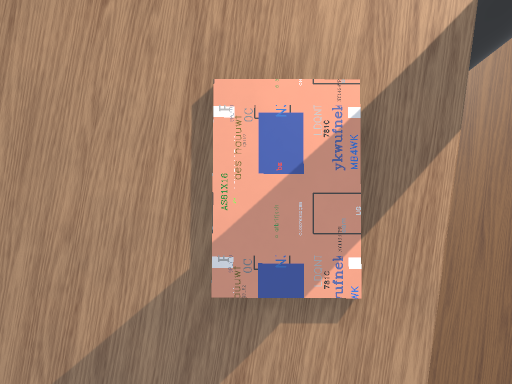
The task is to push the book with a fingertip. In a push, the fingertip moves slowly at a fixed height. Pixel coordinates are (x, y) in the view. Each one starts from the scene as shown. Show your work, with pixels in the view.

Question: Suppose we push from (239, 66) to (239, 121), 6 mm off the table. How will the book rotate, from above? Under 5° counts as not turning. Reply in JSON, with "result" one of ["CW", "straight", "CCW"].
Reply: Center of mass: (286, 188)
Looking along the push, its line passes 45 mm right of the center of mass.
Pushing on the right turns it counterclockwise.
Answer: {"result": "CCW"}

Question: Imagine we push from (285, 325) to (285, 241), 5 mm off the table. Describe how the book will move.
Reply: Center of mass: (286, 188)
The line of the push goes through the center of mass.
That leaves almost no lever to turn it.
Answer: It slides along with almost no turn.

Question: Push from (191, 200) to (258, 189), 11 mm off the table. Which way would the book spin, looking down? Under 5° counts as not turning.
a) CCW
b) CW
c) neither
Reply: Center of mass: (286, 188)
Looking along the push, its line passes 3 mm left of the center of mass.
That leaves almost no lever to turn it.
Answer: c

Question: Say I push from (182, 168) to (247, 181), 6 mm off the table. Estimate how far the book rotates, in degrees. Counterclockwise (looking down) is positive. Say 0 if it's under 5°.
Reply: Center of mass: (286, 188)
Looking along the push, its line passes 1 mm right of the center of mass.
That leaves almost no lever to turn it.
Answer: 0

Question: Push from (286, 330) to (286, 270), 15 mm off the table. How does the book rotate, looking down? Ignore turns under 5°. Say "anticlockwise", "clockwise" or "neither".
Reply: Center of mass: (286, 188)
The line of the push goes through the center of mass.
That leaves almost no lever to turn it.
Answer: neither
